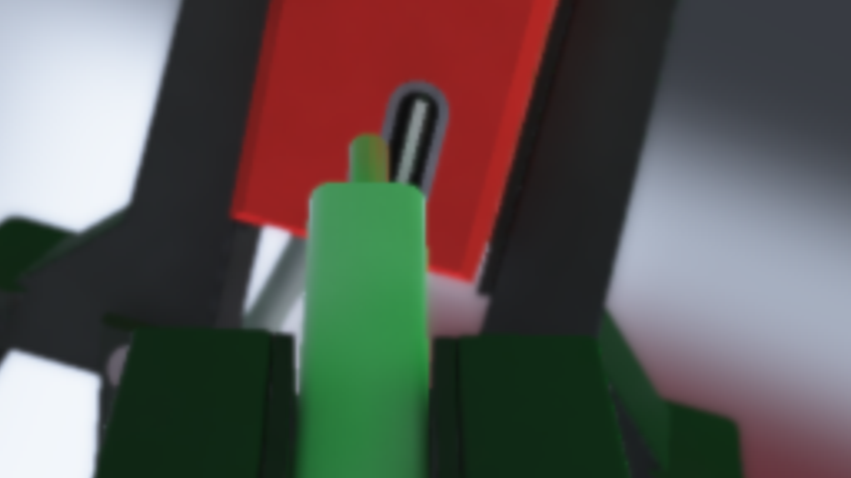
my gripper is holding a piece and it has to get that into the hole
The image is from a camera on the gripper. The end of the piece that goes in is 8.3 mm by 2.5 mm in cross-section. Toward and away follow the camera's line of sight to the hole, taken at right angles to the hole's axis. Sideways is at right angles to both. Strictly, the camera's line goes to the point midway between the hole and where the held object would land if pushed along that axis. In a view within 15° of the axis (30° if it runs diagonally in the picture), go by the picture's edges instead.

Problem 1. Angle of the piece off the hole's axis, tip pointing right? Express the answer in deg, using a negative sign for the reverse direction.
-15
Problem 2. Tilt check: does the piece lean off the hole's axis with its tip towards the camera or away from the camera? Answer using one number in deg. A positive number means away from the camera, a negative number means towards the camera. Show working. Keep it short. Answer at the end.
Tip at (367, 186)
20 mm back along its center line: (362, 390)
If it were straight, that would be at (295, 316)
The difference has a component of 41.1 px away from the camera
At about 15.77 px/mm, that's 41.1 / 15.77 = 2.6 mm
Its rear end leans asin(2.6 / 20) = 7° that way, so its tip points towards the camera
So: -7
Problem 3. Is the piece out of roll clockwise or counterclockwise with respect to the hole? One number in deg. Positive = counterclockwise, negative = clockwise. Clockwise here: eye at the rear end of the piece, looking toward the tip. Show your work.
Across its tip, its midline runs from (348, 186) to (387, 186)
Matched to the hole, that would run from (348, 183) to (386, 189)
So it's rolled about 10° counterclockwise
So: 10
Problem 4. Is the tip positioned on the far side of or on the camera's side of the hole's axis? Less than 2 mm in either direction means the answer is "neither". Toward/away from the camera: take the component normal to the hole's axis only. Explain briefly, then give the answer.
Tip at (367, 186), hole at (408, 149)
Gap along the axis ≈ 10.6 mm
Pushed straight in, it lands at (397, 132)
Its miss has a component of 10.0 px towards the camera
Scale that way ≈ 13.47 px/mm
Offset = 10.0 / 13.47 = 0.7 mm
So: neither
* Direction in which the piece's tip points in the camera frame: [0.05, -0.68, 0.73]
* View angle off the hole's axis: 22 deg
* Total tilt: 17 deg
